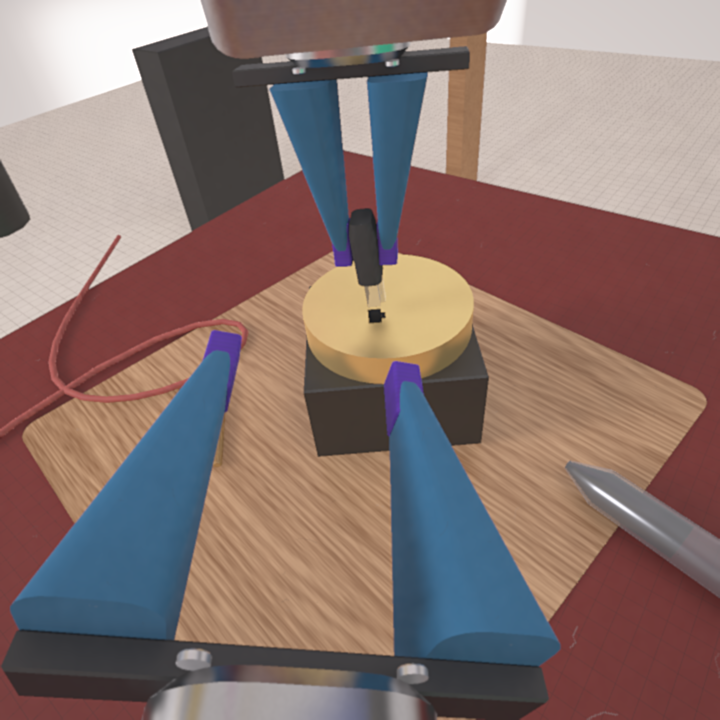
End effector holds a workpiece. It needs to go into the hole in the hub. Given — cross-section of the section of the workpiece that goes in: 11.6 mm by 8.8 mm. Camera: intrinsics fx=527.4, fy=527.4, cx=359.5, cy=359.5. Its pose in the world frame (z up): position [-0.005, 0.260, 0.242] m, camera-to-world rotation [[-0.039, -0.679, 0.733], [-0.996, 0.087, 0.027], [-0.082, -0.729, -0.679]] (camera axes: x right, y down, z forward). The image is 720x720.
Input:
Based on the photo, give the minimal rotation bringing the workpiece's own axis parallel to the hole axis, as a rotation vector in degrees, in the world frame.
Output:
[4, 0, 0]
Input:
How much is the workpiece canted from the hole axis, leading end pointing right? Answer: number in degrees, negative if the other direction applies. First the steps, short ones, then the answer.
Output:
Leading end at x=375, y=300
30 mm back along its center line: x=366, y=250
If it were straight, that would be at x=371, y=249
The difference has a component of 4.6 px left
At about 2.1 px/mm, that's 4.6 / 2.1 = 2.2 mm
Its tail end leans asin(2.2 / 30) = 4° that way, so its leading end points right
Answer: +4
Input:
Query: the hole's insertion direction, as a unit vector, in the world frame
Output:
[0.00, 0.00, -1.00]
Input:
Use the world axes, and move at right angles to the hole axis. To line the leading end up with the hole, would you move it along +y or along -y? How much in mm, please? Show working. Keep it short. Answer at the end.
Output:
Move right ≈ -0.8 mm, along [-0.01, -1.00, 0.00]
Move farther from the camera ≈ -3.2 mm, along [1.00, -0.01, 0.00]
y: -0.8 × -1.0 + -3.2 × -0.01 = 0.8 mm
Answer: +y, 0.8 mm
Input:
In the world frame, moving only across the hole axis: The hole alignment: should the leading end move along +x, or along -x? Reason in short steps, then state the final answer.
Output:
Move right ≈ -0.8 mm, along [-0.01, -1.00, 0.00]
Move farther from the camera ≈ -3.2 mm, along [1.00, -0.01, 0.00]
x: -0.8 × -0.01 + -3.2 × 1.0 = -3.2 mm
Answer: -x
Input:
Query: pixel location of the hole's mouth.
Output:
x=374, y=315
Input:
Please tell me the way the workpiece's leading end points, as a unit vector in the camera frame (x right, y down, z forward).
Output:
[0.15, 0.72, 0.68]
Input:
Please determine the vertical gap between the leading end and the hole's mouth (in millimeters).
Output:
7.7 mm
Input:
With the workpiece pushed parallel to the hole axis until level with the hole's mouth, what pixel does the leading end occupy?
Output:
x=376, y=312
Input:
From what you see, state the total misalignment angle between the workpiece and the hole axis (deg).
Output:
4°
